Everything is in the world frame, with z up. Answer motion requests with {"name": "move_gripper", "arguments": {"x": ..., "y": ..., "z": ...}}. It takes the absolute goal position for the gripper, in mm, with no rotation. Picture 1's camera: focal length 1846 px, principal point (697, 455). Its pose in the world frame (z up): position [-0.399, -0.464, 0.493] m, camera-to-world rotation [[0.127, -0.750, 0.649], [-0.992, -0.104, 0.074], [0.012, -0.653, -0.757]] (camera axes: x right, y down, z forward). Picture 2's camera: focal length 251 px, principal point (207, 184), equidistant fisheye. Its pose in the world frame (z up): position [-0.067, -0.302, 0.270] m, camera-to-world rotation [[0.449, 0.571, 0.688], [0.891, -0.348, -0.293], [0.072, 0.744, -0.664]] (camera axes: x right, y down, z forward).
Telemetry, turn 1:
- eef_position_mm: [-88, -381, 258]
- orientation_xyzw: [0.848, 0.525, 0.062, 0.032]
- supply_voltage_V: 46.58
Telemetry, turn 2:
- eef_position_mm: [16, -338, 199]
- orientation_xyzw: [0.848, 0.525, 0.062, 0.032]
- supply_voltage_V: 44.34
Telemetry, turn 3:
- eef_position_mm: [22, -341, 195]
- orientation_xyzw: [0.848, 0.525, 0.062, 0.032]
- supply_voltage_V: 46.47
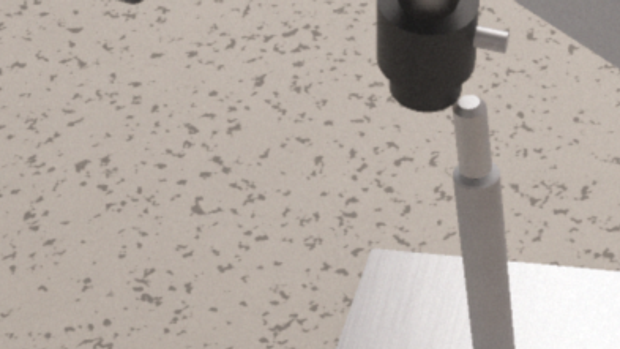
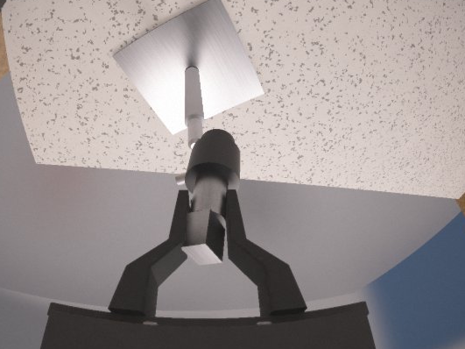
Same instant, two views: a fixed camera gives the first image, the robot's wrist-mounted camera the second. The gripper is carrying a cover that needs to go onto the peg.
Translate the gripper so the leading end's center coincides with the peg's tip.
{"name": "move_gripper", "arguments": {"x": 19, "y": -354, "z": 193}}

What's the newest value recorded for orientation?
[0.848, 0.525, 0.062, 0.032]

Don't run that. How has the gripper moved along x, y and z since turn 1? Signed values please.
[110, 40, -63]
